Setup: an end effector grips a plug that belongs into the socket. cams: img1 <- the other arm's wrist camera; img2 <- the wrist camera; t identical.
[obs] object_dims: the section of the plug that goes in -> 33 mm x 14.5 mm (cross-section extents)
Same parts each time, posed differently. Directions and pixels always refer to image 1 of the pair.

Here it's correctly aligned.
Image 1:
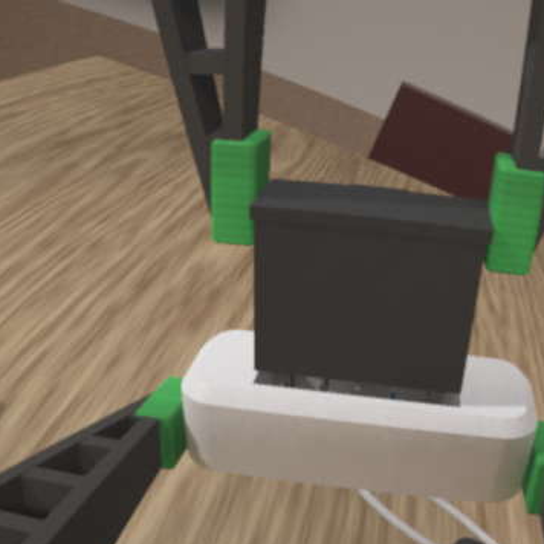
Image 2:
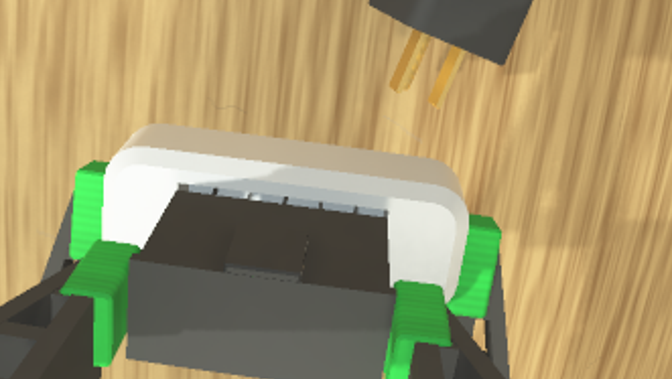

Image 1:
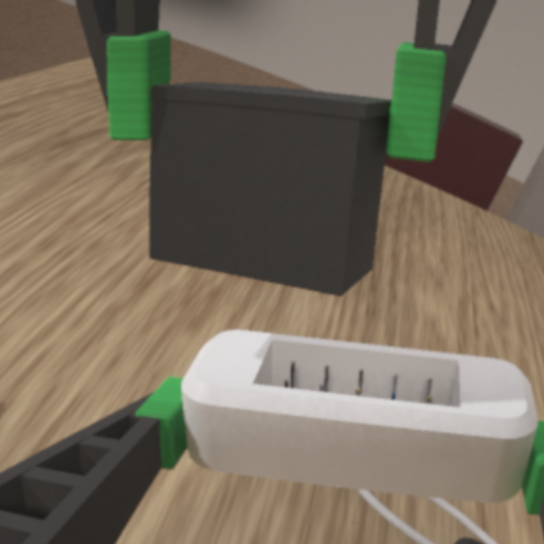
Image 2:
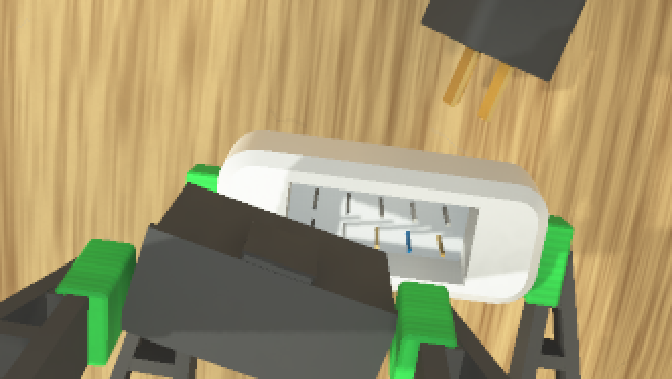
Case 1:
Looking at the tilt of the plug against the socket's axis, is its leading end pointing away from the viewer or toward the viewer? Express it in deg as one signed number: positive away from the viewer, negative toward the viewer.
-5
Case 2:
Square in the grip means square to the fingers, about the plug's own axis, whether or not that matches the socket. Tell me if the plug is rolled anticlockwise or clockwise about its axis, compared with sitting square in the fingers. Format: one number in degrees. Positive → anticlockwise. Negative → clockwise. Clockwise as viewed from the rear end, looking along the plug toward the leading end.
-13
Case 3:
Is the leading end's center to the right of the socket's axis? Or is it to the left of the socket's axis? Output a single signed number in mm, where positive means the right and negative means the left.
-17.0
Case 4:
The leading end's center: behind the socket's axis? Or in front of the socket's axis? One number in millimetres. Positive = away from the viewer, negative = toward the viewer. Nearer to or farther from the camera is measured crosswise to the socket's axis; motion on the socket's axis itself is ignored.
3.0
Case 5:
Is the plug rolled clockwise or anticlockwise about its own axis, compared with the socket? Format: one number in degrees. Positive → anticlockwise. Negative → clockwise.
-13

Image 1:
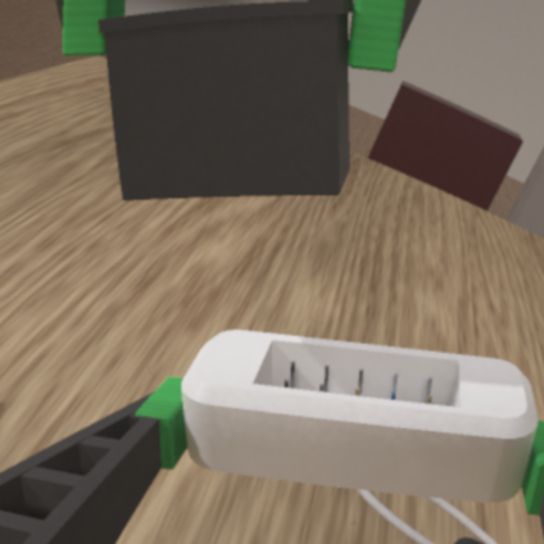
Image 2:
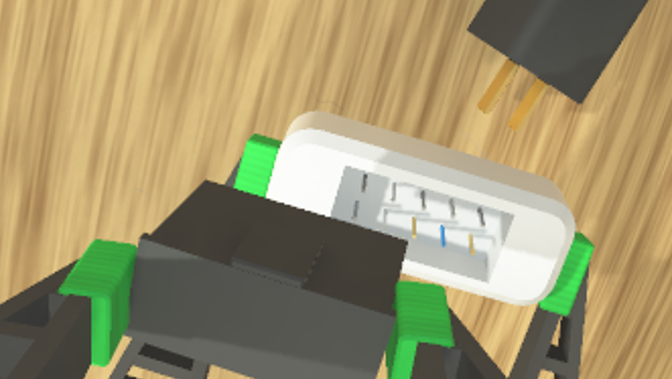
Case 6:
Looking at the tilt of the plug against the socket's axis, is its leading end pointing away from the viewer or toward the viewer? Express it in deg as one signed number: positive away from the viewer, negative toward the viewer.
-1
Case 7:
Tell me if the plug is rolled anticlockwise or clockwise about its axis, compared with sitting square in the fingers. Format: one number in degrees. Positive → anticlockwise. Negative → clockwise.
-7
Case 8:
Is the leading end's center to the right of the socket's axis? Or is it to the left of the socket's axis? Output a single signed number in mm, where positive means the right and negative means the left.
-20.7
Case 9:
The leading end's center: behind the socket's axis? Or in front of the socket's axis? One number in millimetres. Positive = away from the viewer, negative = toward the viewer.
4.9
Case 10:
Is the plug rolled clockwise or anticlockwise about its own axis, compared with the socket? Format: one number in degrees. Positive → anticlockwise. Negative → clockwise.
1

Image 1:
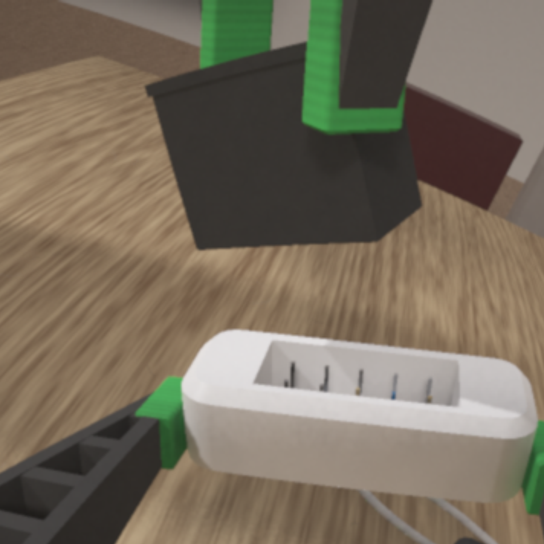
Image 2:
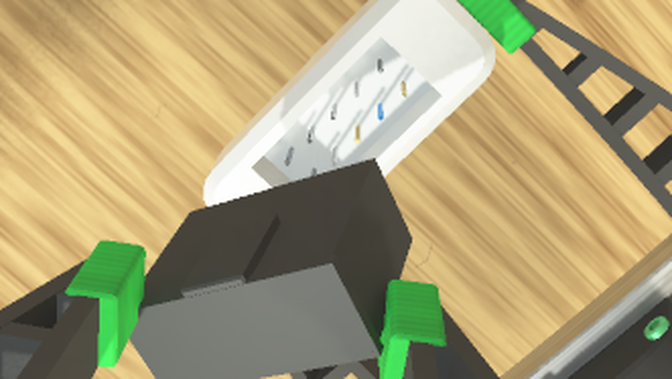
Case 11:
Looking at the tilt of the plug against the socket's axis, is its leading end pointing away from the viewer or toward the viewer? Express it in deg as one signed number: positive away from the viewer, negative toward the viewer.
-3
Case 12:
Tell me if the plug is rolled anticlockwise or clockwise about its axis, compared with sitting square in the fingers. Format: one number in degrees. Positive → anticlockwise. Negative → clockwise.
32
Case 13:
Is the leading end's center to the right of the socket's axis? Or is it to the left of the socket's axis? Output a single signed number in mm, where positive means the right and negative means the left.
-10.1
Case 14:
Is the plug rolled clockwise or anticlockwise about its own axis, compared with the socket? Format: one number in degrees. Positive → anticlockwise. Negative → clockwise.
-23

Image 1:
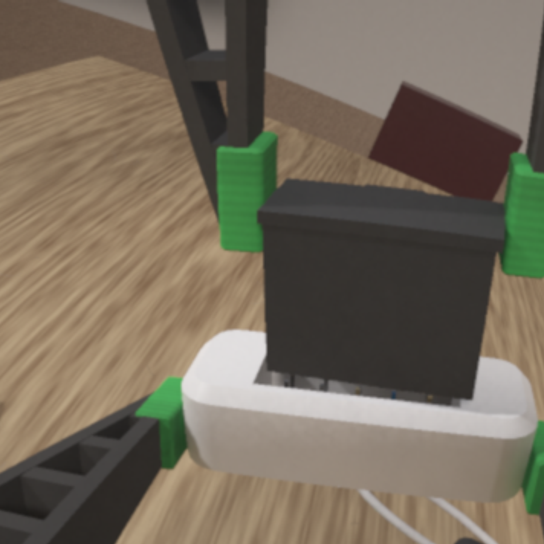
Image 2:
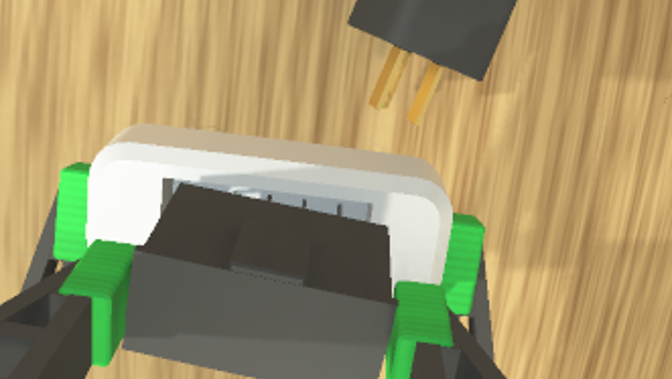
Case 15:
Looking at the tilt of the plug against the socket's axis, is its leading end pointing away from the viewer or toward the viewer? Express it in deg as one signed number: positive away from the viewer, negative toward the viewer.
3
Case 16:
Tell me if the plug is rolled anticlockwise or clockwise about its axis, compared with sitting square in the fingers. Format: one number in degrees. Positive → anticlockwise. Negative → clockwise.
-5
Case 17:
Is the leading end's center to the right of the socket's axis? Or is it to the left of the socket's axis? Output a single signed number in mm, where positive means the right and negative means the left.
2.4
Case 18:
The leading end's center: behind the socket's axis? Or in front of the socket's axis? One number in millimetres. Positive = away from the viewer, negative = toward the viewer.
-0.7
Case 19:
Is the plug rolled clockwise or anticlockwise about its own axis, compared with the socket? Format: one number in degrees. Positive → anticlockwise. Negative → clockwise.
-5
